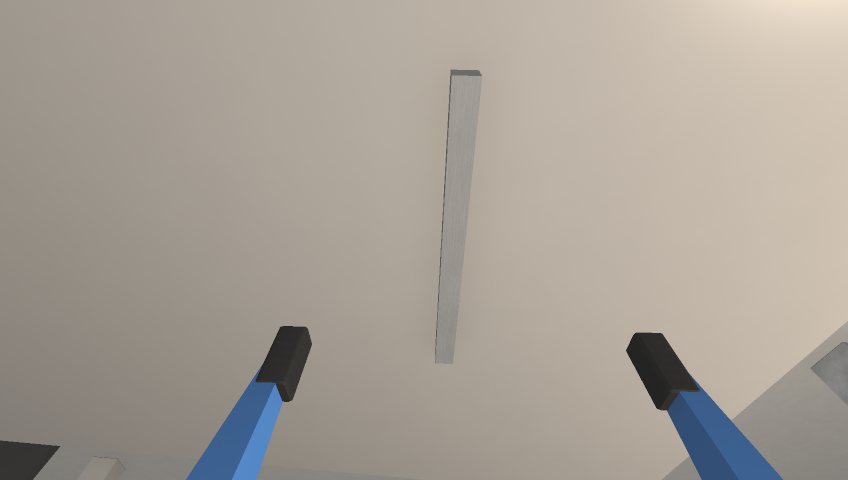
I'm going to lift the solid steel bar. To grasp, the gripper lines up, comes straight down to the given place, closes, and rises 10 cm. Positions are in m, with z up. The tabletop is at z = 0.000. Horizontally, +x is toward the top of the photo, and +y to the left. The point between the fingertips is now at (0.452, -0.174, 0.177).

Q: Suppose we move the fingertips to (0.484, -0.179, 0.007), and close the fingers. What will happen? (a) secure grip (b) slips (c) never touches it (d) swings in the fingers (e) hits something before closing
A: d

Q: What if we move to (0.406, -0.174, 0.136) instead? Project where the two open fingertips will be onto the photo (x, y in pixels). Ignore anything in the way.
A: (355, 333) and (552, 337)

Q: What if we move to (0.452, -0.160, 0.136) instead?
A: (303, 246) and (539, 249)

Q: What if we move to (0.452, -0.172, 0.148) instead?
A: (330, 268) and (585, 272)

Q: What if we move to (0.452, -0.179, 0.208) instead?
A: (293, 457) and (727, 469)

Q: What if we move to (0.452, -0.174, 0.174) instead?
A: (313, 328) and (624, 334)

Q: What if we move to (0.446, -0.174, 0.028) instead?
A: (380, 154) and (518, 155)

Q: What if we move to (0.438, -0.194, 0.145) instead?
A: (397, 292) and (633, 296)
